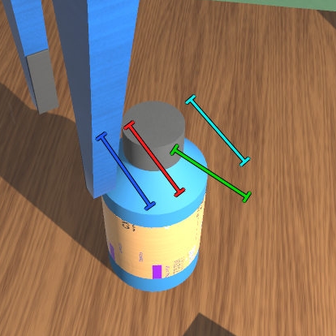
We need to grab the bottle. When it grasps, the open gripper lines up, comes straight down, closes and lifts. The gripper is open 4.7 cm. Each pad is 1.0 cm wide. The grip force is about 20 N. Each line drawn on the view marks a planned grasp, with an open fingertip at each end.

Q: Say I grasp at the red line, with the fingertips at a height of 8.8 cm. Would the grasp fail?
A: No.
